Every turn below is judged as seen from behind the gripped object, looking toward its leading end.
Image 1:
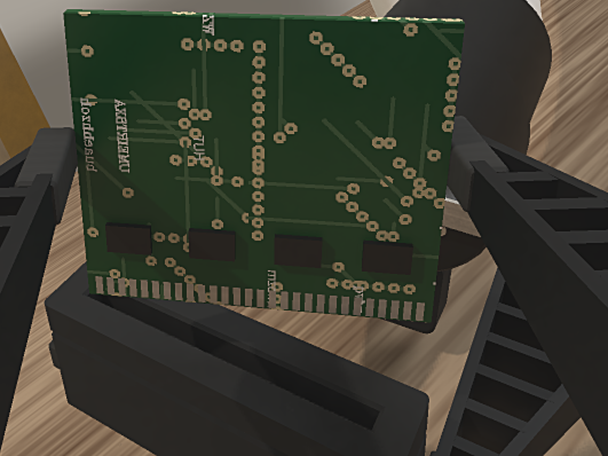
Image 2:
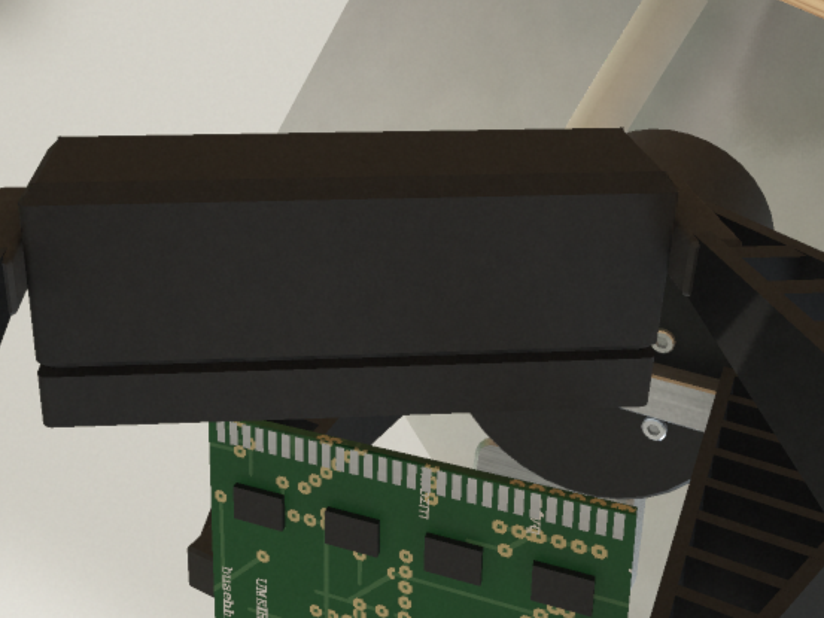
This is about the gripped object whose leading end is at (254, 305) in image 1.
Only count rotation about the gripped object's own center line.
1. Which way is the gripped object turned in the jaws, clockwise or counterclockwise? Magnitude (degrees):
10° clockwise
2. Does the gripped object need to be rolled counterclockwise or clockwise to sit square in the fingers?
counterclockwise
